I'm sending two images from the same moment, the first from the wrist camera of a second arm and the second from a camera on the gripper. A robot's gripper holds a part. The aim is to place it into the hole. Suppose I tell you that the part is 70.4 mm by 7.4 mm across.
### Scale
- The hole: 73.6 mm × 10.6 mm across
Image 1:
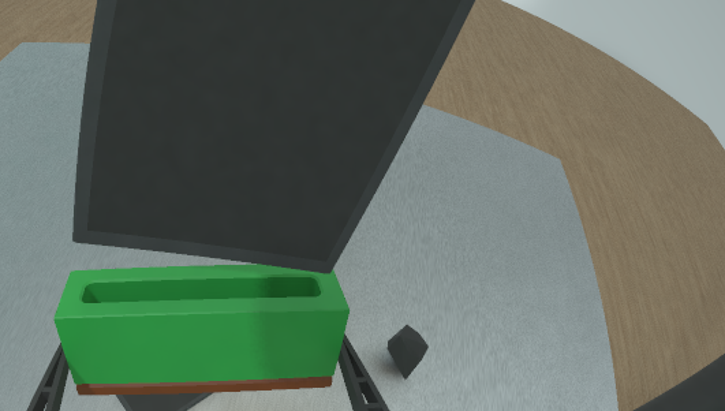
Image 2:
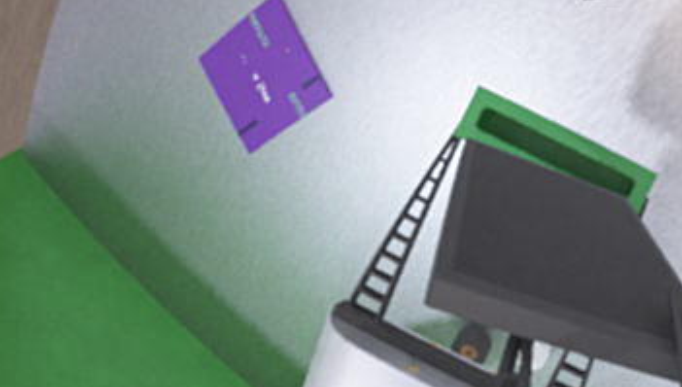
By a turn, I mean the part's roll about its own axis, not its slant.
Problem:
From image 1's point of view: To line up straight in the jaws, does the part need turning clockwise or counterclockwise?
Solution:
counterclockwise

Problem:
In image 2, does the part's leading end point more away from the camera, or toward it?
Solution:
away

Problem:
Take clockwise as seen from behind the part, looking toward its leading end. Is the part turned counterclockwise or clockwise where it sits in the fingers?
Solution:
clockwise

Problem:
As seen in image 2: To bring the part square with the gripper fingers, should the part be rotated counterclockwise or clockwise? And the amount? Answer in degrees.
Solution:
counterclockwise, 26°

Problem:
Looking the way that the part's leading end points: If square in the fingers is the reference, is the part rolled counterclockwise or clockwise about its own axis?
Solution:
clockwise
